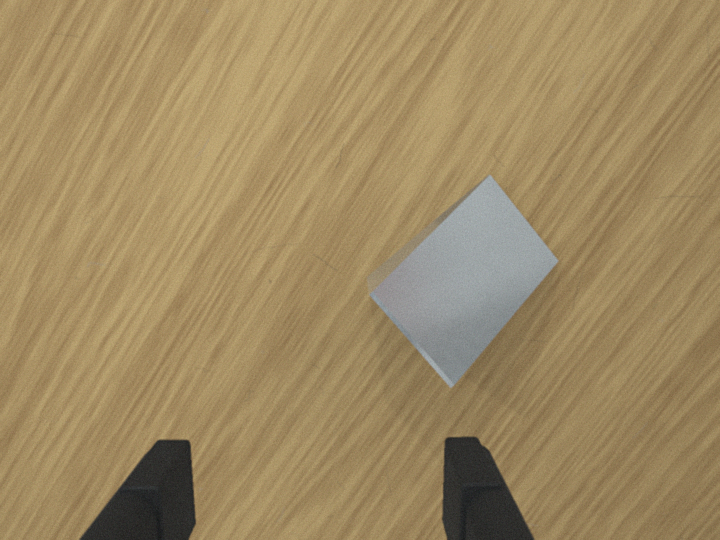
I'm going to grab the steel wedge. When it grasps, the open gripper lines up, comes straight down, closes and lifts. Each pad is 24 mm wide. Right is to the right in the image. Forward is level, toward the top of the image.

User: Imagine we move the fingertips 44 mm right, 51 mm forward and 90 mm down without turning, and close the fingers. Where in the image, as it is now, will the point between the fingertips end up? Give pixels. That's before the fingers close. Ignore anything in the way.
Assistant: (430, 252)

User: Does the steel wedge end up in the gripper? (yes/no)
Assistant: no

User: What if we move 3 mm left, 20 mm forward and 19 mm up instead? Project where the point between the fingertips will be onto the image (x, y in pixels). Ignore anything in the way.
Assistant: (297, 451)

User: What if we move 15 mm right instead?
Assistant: (373, 481)

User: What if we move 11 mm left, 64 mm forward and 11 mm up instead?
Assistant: (262, 257)

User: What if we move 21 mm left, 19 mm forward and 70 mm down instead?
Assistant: (278, 338)

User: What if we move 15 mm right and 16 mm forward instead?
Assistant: (373, 426)

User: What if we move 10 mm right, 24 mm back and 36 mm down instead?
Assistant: (355, 483)
